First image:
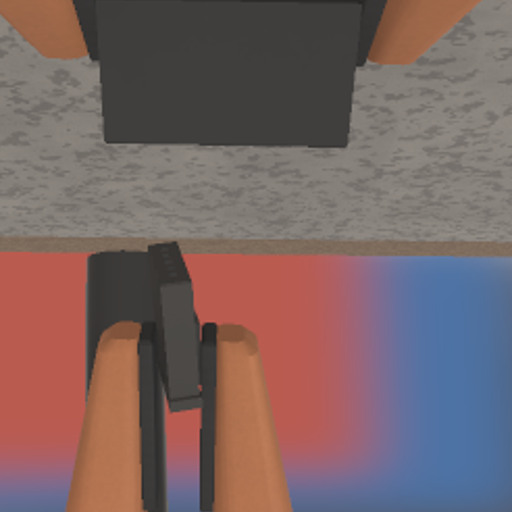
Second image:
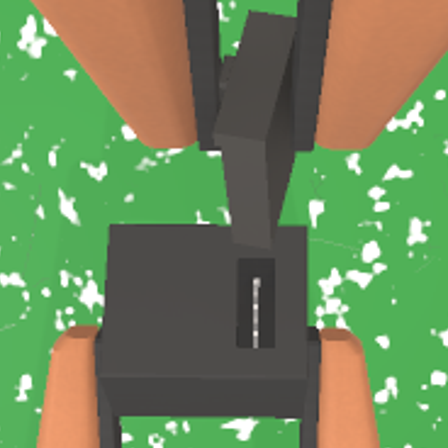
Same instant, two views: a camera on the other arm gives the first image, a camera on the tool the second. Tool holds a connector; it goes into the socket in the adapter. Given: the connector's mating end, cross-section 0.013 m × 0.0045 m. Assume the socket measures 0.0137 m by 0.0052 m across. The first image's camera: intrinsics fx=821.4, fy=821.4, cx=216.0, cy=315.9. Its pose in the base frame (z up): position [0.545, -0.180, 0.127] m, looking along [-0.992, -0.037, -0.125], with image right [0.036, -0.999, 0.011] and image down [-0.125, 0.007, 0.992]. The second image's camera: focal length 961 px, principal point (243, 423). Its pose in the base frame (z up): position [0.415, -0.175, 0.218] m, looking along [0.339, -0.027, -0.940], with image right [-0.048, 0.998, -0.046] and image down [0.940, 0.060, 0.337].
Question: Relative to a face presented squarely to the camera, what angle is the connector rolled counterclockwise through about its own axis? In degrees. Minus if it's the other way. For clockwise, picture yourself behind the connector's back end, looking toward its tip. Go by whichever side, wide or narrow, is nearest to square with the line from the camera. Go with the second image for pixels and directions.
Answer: -17
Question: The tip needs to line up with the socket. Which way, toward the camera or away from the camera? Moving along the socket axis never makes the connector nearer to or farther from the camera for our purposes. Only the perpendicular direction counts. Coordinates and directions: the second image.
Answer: Toward
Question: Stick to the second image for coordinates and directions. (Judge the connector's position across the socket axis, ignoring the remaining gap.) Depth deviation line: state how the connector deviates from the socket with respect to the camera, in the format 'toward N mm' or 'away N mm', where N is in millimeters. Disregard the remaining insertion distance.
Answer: away 2.1 mm
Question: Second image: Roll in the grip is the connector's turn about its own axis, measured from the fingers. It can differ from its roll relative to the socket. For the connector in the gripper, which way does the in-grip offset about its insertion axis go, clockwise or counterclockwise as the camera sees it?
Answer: clockwise
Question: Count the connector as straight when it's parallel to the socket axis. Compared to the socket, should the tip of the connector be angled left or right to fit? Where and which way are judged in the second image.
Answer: Left.
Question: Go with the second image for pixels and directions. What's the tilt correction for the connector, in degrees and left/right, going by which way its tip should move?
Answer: 3° left
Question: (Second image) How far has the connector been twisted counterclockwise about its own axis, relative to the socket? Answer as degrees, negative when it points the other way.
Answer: -13
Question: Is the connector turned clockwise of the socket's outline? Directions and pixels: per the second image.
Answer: Yes.
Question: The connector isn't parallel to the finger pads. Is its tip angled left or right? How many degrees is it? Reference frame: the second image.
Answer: Right, 3°
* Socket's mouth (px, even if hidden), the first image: (172, 114)
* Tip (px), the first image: (168, 261)
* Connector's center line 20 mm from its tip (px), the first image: (178, 374)
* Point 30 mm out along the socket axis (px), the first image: (175, 314)
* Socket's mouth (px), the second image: (256, 302)
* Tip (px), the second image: (265, 199)
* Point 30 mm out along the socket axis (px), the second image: (258, 177)
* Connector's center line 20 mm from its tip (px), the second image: (257, 84)
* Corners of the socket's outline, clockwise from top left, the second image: (238, 257), (275, 258), (274, 347), (236, 347)
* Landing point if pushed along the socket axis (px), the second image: (262, 288)
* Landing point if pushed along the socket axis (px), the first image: (166, 109)
